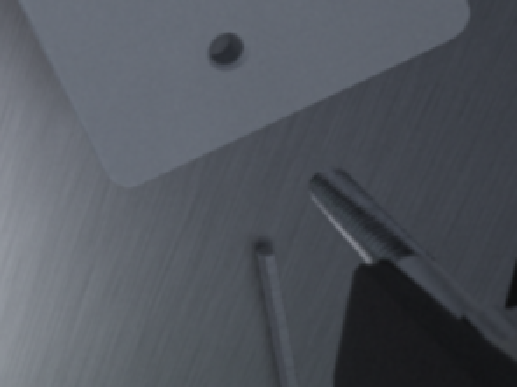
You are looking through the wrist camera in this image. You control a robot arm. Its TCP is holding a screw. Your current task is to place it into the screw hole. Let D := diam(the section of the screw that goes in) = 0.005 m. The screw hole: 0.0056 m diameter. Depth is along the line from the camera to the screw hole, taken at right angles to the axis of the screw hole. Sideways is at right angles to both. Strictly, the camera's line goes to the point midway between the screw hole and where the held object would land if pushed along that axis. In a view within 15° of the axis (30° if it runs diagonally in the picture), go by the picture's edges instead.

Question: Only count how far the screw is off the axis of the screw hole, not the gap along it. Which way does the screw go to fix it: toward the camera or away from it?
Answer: Away from the camera, 4 mm.
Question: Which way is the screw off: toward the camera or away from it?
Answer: Toward the camera, 4 mm.
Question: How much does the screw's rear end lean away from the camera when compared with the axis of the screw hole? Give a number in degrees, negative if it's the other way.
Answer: -7
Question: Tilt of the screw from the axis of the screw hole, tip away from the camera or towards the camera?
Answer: away
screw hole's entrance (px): (228, 50)
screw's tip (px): (330, 185)
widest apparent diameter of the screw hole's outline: 36 px
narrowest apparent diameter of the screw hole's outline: 31 px
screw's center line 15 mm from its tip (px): (394, 254)
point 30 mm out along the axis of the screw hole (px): (337, 125)
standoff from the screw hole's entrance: 41 mm
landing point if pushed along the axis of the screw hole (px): (183, 66)
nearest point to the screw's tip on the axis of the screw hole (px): (395, 164)
